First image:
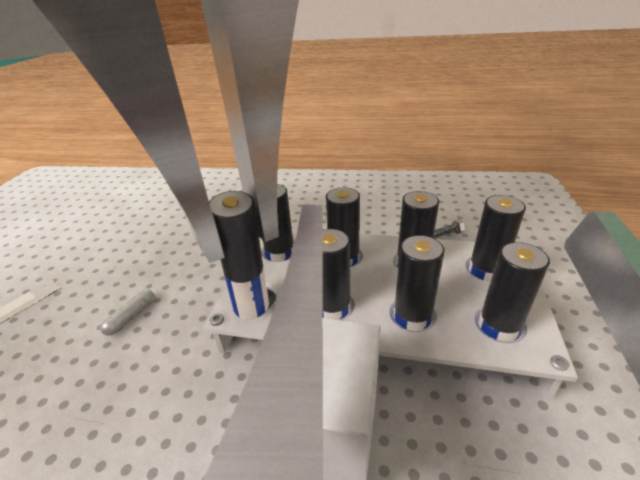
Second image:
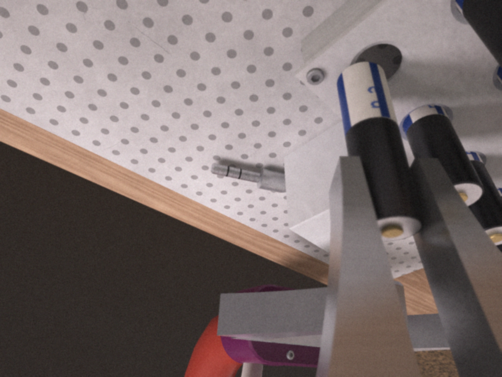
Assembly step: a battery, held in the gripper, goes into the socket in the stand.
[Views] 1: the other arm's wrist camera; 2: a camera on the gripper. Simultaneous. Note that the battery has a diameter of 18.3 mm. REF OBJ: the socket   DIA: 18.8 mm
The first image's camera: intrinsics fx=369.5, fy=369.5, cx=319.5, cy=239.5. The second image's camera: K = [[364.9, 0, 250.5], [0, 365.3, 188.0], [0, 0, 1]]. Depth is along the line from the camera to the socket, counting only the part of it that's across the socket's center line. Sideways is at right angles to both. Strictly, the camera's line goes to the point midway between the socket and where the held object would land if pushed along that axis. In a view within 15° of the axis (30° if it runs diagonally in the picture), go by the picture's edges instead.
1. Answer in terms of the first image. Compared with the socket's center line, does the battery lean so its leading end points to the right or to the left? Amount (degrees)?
1.4° left
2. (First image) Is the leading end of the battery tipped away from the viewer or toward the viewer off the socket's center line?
away
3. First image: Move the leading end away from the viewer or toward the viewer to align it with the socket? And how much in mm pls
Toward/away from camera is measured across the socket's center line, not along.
6 mm away
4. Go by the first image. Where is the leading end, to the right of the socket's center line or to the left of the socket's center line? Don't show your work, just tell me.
left
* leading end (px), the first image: (251, 305)
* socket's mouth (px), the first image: (258, 296)
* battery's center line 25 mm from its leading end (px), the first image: (244, 272)
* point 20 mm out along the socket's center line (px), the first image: (252, 268)
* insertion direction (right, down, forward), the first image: [0.05, 0.80, 0.60]
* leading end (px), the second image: (360, 80)
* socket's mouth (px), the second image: (378, 68)
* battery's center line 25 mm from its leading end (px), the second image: (370, 128)
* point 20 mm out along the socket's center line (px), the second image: (390, 100)
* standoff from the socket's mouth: 1 mm
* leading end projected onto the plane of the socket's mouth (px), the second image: (359, 78)
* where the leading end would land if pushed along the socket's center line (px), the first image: (251, 306)
